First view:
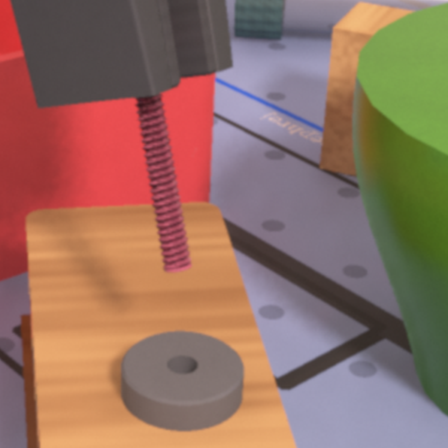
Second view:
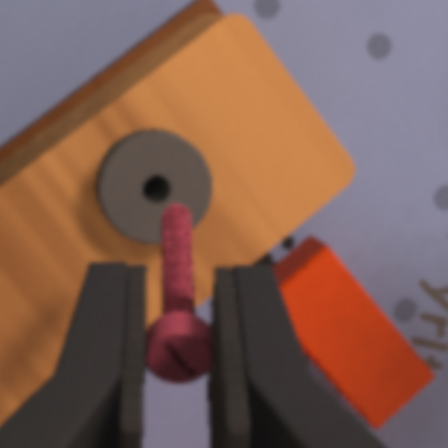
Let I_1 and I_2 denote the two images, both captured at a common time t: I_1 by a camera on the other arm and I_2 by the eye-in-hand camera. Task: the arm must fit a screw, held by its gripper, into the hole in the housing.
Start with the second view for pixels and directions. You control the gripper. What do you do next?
Swing the screw's tail end 10° to the right and 18° toward the top of the picture, pivoting on its tip. Move the screw 1.2 mm toward the top of the picture. Then slide it straight in.
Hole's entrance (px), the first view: (182, 364)
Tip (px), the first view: (178, 268)
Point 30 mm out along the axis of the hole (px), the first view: (189, 173)
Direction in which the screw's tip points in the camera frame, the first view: [0.18, 0.95, 0.27]
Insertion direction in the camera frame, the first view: [0.00, 0.83, 0.56]
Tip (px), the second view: (176, 215)
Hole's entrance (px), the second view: (156, 189)
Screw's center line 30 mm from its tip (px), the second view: (179, 347)
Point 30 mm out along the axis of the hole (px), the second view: (200, 228)
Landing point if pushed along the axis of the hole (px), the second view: (156, 197)
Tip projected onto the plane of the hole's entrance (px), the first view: (175, 361)
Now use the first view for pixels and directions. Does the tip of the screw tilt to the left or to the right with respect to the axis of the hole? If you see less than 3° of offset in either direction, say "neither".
Right
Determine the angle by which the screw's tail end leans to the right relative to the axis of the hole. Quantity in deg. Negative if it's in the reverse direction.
-11
